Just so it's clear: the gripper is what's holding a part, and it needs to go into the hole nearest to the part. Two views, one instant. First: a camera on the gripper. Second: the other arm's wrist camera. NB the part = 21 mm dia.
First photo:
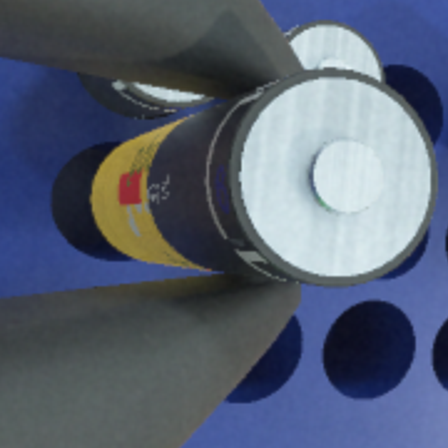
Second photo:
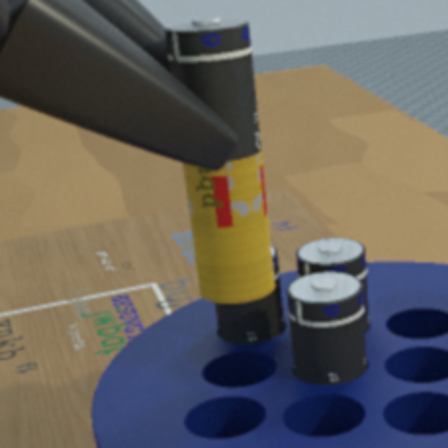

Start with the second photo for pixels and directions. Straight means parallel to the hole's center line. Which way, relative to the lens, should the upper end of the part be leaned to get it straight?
Toward the lens

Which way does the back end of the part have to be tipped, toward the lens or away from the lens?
Toward the lens

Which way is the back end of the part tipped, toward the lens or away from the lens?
Away from the lens

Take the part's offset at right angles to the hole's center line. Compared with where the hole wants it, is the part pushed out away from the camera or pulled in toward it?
Pushed out

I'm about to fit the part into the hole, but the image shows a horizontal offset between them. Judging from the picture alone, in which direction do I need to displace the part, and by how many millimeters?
Left, 2.1 mm.

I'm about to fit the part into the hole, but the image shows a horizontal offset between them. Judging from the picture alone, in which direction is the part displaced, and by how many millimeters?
Right, 2.1 mm.

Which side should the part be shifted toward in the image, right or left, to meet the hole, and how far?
Left, 2.1 mm
